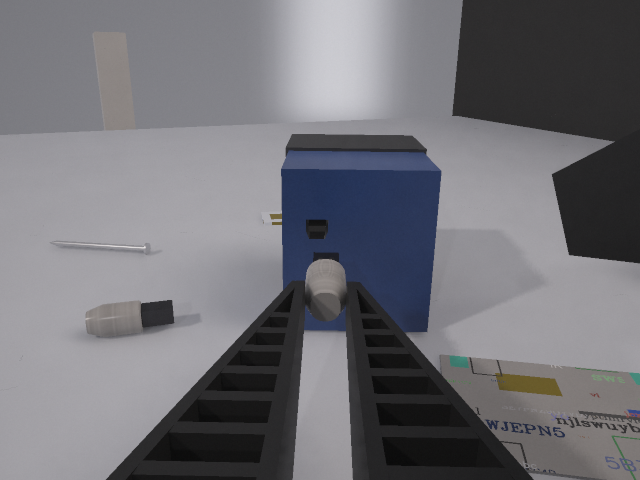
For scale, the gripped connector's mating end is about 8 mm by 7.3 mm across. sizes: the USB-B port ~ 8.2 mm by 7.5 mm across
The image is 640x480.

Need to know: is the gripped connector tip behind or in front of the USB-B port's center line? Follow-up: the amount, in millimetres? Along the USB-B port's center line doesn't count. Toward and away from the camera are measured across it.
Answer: behind, 3 mm

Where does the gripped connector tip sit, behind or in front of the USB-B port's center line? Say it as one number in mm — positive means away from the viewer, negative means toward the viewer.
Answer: 3

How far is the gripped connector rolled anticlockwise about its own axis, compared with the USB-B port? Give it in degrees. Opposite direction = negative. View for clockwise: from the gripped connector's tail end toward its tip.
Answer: 0.0

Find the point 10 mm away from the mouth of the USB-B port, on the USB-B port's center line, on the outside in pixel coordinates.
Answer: (316, 238)

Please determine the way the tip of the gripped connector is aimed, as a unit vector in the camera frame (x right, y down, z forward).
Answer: [0.02, -0.33, 0.94]

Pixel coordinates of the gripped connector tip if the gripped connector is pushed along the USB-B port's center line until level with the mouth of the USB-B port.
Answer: (326, 236)

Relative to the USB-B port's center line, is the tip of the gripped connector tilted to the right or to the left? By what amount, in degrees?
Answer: 0.0°

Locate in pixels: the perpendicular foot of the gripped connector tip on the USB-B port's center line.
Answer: (315, 254)

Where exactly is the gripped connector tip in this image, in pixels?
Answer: (326, 262)

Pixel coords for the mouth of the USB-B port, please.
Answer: (316, 229)
